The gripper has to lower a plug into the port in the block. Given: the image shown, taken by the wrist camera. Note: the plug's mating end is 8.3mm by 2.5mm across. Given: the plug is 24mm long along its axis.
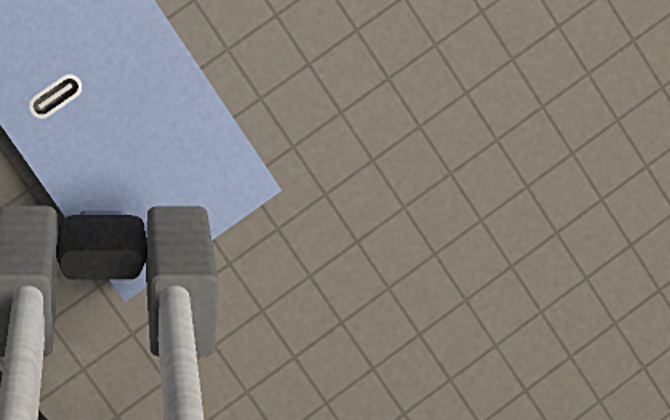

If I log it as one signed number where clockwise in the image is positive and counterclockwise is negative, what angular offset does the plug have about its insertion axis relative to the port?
34°

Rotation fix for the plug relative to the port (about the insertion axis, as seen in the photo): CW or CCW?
CCW

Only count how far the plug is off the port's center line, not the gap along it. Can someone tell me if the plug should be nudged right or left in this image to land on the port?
It should be nudged left.

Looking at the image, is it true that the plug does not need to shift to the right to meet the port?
Yes

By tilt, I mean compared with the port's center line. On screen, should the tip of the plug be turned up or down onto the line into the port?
down

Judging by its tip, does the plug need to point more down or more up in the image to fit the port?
down

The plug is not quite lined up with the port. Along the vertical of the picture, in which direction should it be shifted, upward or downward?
Upward

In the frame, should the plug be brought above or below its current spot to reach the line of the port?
Above

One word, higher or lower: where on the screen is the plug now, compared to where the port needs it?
lower

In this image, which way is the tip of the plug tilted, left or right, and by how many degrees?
Right, 6 degrees

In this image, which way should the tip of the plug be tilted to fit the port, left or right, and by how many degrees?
Left, 6 degrees
